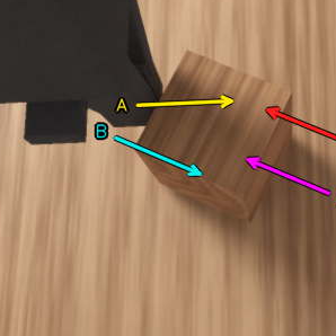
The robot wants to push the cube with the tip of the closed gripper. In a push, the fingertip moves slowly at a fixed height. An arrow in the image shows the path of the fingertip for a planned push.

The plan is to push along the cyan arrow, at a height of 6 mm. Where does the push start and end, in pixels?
From [115, 137] to [199, 173]

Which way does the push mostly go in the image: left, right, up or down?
right

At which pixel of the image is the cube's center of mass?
[220, 141]

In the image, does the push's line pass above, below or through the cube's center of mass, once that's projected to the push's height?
Below it

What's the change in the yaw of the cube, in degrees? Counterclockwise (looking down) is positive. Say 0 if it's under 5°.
28
